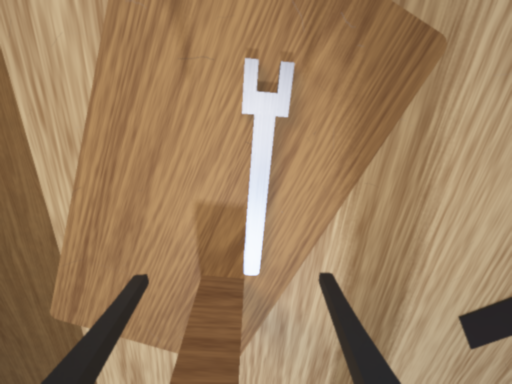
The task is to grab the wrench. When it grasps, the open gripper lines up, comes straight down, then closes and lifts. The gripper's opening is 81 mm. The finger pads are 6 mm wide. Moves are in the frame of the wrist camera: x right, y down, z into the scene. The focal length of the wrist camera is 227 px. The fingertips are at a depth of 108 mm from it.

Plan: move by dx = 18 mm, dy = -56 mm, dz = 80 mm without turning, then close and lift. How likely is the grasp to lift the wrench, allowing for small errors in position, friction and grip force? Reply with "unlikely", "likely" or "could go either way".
unlikely

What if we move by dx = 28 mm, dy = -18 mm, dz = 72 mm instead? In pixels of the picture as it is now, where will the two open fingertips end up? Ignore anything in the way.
(227, 220) and (329, 219)

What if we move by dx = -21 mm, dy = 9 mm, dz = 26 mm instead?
(132, 276) and (270, 275)

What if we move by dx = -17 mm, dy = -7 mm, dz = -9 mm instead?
(98, 270) and (285, 268)

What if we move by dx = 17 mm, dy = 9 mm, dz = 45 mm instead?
(205, 266) and (326, 265)
